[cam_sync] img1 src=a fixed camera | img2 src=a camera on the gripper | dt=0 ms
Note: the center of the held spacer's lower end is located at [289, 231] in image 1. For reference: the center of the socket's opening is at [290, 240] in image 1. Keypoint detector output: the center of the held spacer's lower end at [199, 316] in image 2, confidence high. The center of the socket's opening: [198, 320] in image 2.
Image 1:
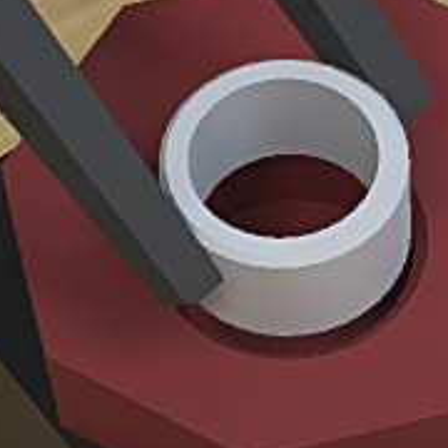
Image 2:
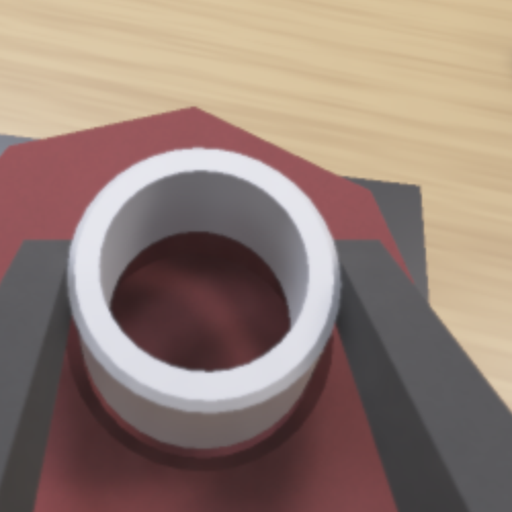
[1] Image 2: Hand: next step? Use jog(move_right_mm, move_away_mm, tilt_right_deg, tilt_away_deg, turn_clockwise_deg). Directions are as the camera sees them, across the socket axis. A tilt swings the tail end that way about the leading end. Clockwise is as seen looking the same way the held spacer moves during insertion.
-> jog(0.0, 0.2, 0, 0, 0)
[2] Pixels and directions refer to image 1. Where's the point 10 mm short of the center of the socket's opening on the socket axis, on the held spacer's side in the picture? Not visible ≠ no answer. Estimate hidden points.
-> [287, 202]
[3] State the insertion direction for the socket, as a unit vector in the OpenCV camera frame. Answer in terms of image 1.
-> [0.07, 0.58, 0.81]
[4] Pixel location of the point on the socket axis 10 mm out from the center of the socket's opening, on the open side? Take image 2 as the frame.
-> [200, 295]
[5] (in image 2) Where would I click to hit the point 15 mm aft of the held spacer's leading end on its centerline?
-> [202, 275]
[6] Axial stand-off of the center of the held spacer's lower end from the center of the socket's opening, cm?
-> 0.2 cm
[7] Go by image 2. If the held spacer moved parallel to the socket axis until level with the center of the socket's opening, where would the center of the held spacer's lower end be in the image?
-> [198, 321]
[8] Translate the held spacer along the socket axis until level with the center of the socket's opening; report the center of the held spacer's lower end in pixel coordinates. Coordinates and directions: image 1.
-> [289, 239]
